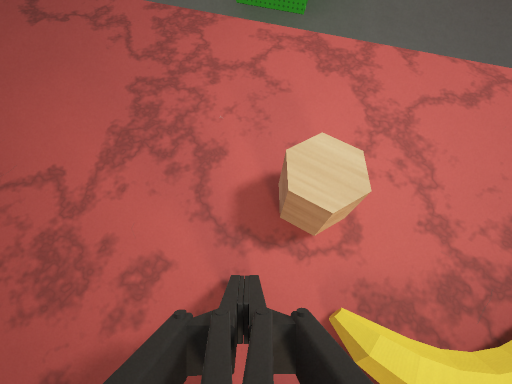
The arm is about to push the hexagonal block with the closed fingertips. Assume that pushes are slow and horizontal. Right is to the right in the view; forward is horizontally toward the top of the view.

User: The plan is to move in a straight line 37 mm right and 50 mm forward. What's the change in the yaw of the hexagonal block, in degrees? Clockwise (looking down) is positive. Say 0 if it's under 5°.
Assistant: 0

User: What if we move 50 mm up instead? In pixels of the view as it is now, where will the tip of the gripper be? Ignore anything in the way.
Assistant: (242, 280)

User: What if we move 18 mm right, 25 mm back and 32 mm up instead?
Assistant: (283, 346)
